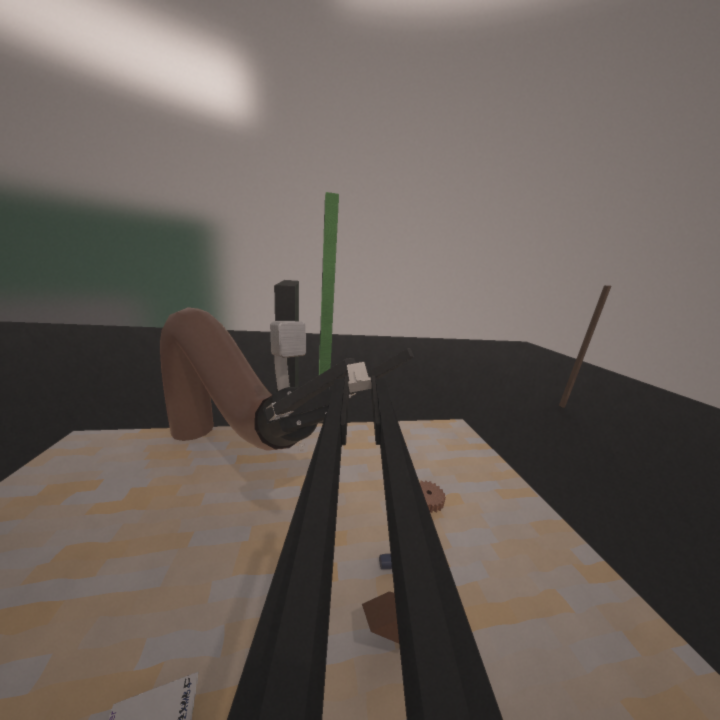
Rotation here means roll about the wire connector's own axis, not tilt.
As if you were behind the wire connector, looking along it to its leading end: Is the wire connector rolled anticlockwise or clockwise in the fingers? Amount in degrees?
7° anticlockwise
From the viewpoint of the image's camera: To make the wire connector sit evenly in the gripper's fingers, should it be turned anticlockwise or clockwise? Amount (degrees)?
7° clockwise
